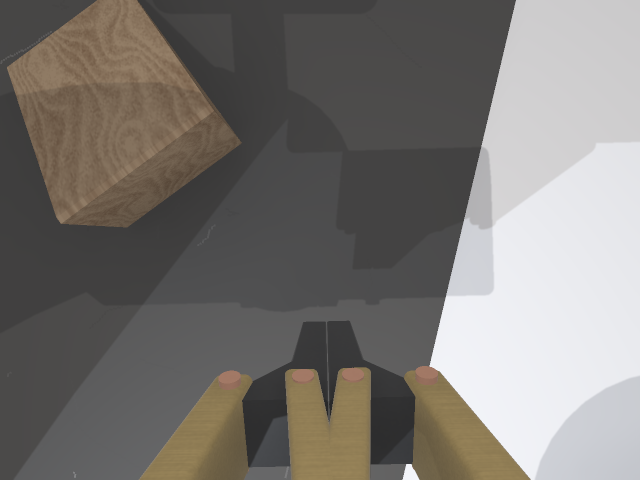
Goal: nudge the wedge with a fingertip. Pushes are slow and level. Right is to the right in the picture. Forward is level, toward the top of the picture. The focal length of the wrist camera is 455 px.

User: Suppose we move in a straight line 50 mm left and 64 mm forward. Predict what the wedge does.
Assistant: It slides, and turns counterclockwise by about 10° (seen from above).

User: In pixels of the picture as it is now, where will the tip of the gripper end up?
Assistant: (144, 115)

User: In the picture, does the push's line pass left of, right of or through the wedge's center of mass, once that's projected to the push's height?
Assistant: Right of it

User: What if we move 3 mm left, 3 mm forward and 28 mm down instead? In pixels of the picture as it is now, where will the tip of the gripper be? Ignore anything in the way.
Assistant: (316, 318)
